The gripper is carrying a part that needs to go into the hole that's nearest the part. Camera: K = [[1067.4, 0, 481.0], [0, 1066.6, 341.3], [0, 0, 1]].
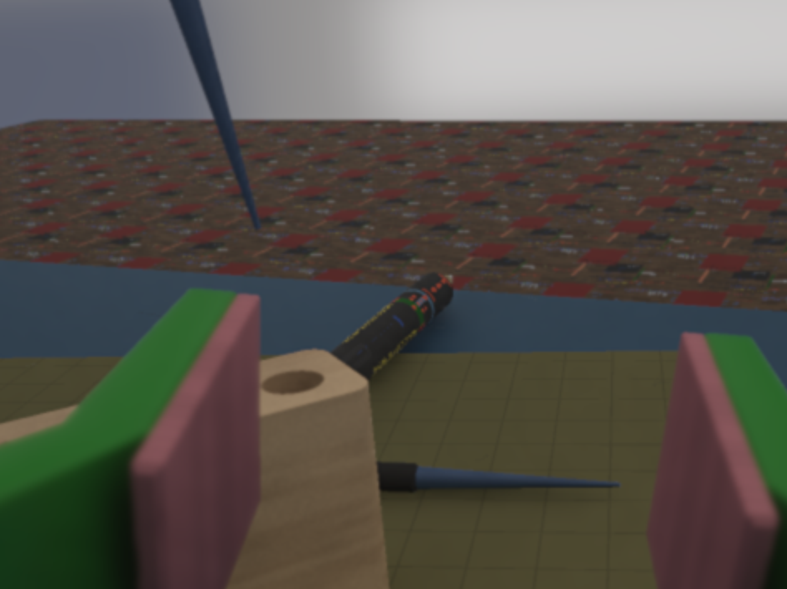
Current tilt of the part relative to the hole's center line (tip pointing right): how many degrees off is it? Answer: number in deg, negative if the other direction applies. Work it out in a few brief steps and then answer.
Tip at [258, 228]
30 mm back along its center line: [203, 59]
If it were straight, that would be at [234, 54]
The difference has a component of 31.4 px left
At about 6.12 px/mm, that's 31.4 / 6.12 = 5.1 mm
Its tail end leans asin(5.1 / 30) = 10° that way, so its tip points right
=> 10
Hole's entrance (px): [292, 382]
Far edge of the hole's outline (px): [291, 371]
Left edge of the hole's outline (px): [260, 386]
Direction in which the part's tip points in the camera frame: [0.23, 0.90, 0.37]
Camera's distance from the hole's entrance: 20.1 cm
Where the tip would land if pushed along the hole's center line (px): [278, 380]
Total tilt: 10°
